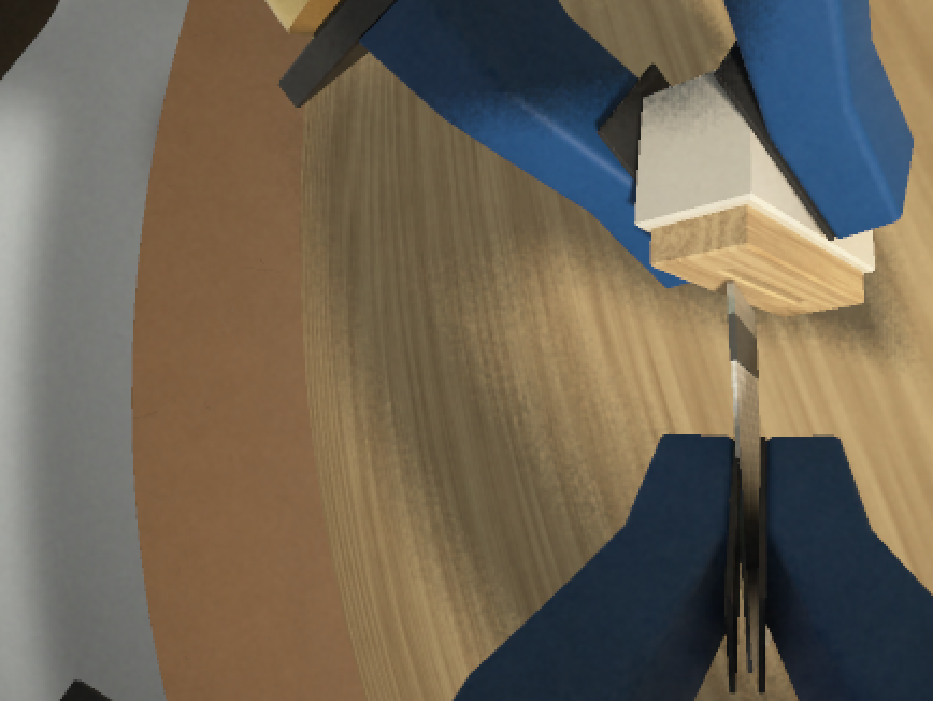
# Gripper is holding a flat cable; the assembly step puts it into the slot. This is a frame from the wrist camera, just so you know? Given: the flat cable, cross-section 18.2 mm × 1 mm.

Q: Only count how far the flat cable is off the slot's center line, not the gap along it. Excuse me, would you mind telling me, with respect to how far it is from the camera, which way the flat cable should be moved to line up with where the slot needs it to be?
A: Nearer the camera
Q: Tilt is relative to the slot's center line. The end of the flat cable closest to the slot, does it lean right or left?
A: It leans left.
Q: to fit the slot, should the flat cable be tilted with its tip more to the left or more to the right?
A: right
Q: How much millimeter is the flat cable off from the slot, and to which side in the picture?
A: 3 mm to the left
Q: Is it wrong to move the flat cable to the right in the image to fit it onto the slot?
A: No
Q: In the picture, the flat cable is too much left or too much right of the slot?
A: Too much left
